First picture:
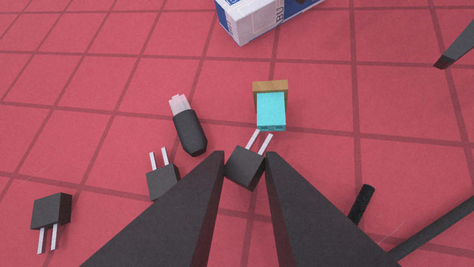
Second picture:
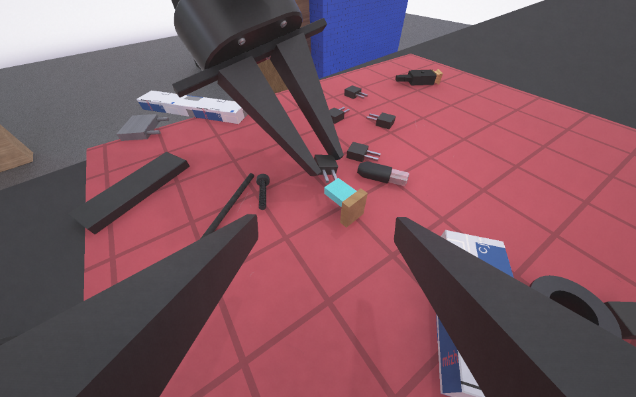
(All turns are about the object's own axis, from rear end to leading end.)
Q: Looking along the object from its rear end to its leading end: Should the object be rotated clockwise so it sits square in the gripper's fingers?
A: yes
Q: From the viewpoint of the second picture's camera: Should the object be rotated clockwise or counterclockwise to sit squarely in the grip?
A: counterclockwise
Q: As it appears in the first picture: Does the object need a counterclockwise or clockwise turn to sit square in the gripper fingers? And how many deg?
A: clockwise, 20 degrees
